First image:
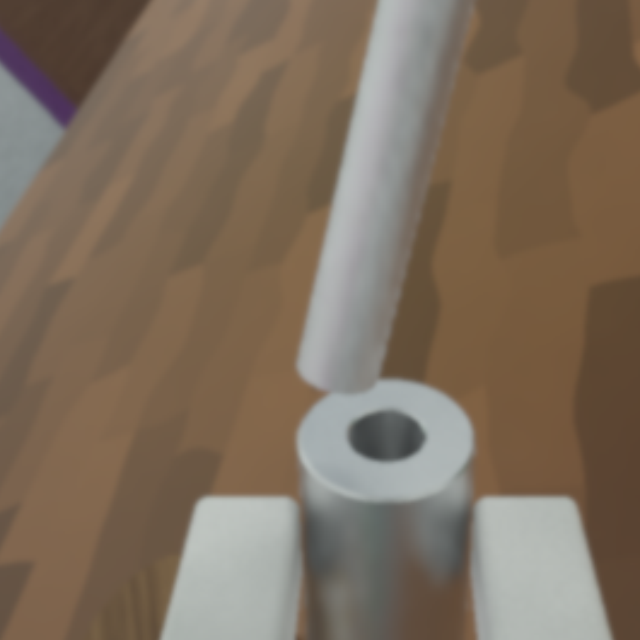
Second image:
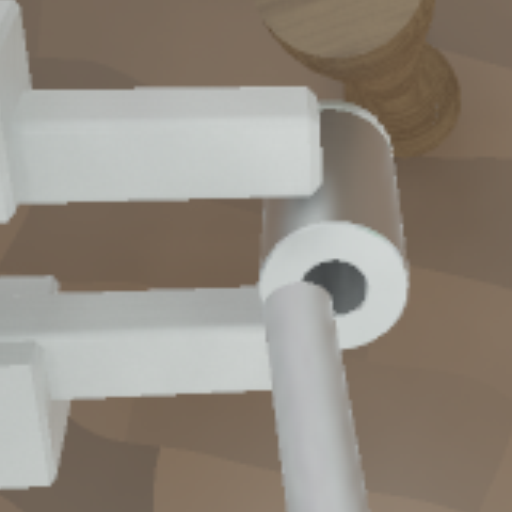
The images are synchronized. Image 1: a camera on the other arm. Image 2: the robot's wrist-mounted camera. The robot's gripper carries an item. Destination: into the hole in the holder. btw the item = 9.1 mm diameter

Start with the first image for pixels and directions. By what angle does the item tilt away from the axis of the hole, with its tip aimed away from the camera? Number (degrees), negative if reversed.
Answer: -6
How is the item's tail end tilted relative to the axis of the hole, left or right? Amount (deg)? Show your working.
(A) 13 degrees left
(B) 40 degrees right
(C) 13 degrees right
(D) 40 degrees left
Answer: Tip at (337, 370)
30 mm back along its center line: (399, 115)
If it were straight, that would be at (332, 119)
The difference has a component of 67.1 px right
At about 10.07 px/mm, that's 67.1 / 10.07 = 6.7 mm
Its tail end leans asin(6.7 / 30) = 13° that way, so its tip points left
Answer: C
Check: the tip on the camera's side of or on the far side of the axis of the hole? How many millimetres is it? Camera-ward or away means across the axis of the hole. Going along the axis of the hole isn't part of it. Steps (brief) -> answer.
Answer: The first image: tip at (337, 370), hole at (386, 433)
The second image: tip at (297, 307), hole at (334, 289)
Let g be the gap along the axis, d the offset away from the first image's camera, and s the offset to the right in the first image
s ≈ -5.6 mm
In the first image it looks 6.6 mm out along the axis: 0.76 g + 0.65 d + 0.02 s = 6.6
In the second image it looks -4.9 mm across the axis (right is positive): 1.0 d = -4.9
Solving: g = 13.0 mm, d = -4.9 mm
Answer: 4.9 mm to the camera's side
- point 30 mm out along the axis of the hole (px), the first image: (388, 214)
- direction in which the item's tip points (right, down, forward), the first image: [-0.22, 0.93, 0.30]
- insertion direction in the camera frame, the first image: [0.00, 0.91, 0.41]
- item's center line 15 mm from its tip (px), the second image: (310, 393)
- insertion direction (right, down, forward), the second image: [-0.08, -0.52, 0.85]
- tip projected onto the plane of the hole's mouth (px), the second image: (298, 256)
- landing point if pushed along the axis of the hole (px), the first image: (339, 462)
